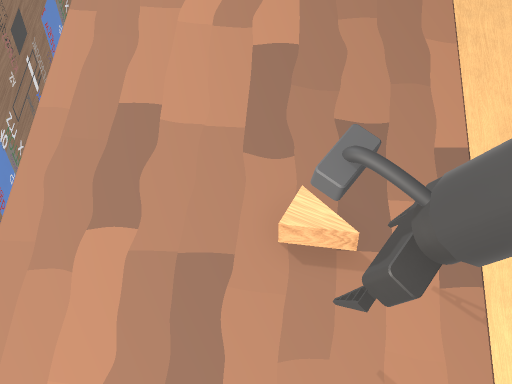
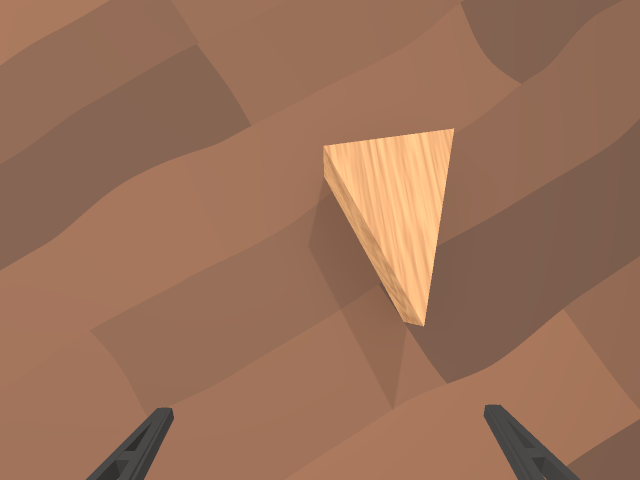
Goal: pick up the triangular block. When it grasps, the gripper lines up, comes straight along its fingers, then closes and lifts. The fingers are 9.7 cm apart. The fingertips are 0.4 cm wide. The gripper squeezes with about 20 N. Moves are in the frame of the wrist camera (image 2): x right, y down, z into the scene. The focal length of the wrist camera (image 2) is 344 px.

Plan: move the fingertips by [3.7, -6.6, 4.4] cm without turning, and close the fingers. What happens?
It's held firmly, and lifts cleanly.
